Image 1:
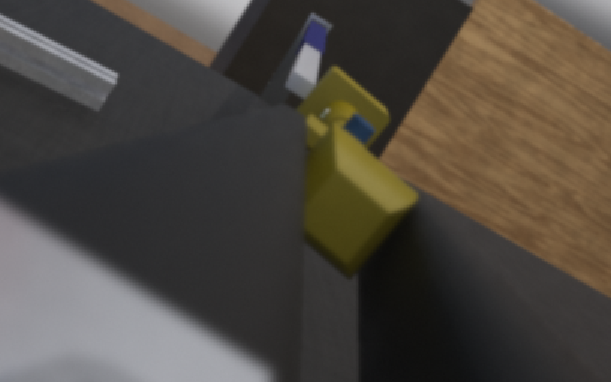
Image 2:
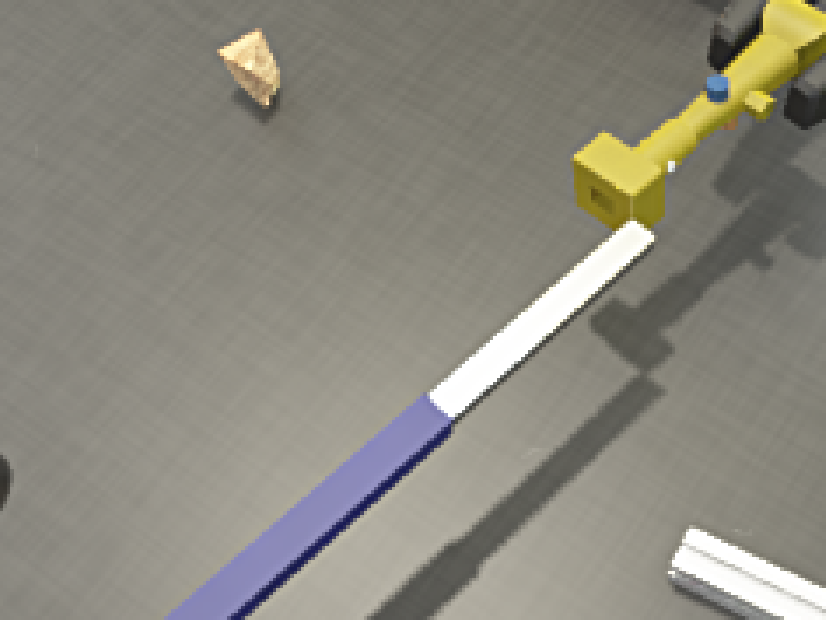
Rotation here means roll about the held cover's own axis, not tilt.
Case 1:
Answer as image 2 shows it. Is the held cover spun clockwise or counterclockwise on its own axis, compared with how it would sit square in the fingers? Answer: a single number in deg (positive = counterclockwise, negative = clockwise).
8
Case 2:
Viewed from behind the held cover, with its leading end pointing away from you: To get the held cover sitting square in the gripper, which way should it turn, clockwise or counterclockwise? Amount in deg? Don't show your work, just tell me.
8° counterclockwise
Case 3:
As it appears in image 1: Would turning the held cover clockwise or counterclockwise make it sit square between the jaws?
counterclockwise
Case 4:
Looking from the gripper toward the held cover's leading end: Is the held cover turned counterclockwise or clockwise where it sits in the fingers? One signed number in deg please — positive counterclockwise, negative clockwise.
-8
